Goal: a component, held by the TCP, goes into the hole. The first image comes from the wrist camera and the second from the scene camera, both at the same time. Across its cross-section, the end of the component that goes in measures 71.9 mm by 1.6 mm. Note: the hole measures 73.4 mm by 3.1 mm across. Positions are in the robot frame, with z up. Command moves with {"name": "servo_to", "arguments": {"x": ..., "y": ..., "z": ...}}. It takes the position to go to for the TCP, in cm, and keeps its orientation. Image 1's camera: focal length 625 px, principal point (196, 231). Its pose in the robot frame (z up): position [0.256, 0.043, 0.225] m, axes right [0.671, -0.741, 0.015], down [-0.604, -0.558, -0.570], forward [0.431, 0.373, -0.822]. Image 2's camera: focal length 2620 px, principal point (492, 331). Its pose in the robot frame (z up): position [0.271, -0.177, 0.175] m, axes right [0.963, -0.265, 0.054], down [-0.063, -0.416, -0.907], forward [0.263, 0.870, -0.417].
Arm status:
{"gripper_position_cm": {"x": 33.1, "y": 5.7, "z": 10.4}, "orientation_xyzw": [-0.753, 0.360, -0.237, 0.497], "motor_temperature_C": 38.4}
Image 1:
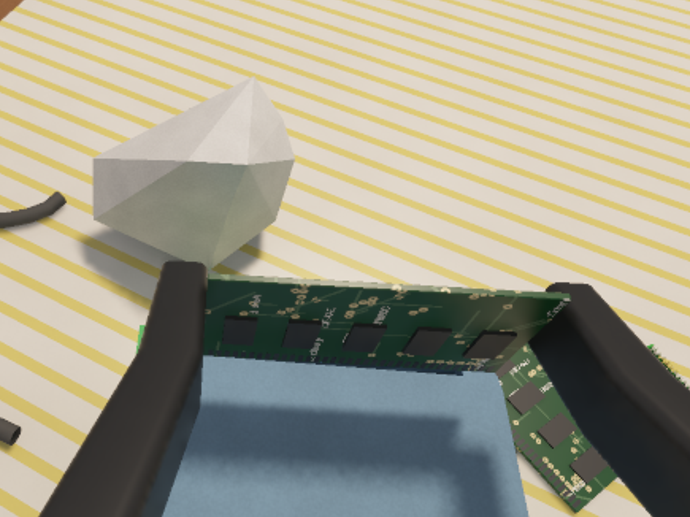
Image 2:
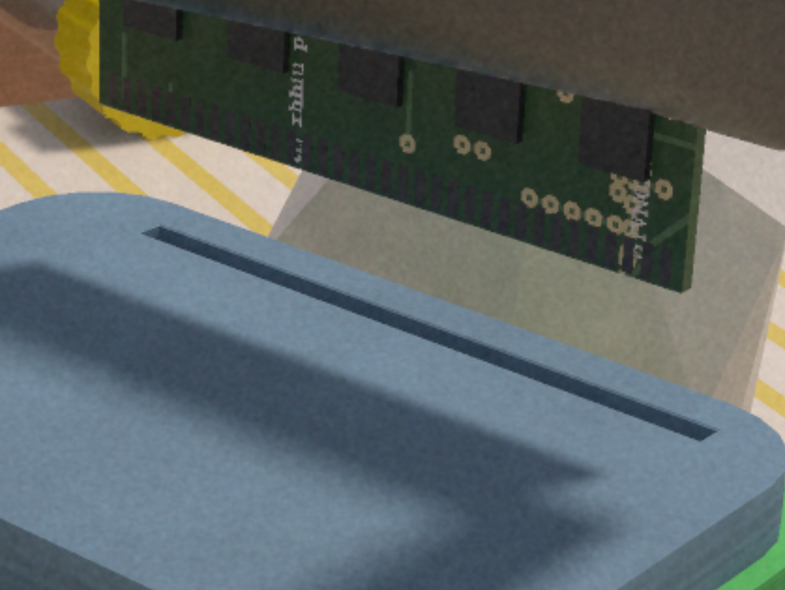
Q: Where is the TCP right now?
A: {"x": 33.1, "y": 5.7, "z": 10.4}

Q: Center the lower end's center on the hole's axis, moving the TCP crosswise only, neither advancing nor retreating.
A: {"name": "servo_to", "arguments": {"x": 33.7, "y": 6.3, "z": 10.4}}
